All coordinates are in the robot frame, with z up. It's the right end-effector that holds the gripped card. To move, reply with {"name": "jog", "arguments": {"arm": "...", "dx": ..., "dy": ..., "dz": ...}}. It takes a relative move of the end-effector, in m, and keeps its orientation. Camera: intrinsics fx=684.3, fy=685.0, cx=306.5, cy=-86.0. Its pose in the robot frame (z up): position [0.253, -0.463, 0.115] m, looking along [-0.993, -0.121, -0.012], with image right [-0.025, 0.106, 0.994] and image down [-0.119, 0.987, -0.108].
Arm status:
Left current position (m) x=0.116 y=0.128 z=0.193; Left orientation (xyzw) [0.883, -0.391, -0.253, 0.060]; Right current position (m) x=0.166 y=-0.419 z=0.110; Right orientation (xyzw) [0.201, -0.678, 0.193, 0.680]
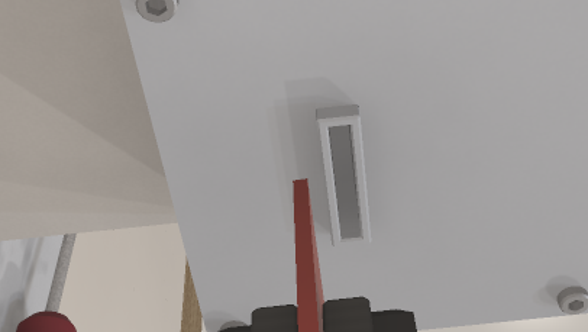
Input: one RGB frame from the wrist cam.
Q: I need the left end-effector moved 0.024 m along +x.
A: {"name": "jog", "arguments": {"arm": "left", "dx": 0.024, "dy": 0.000, "dz": 0.000}}
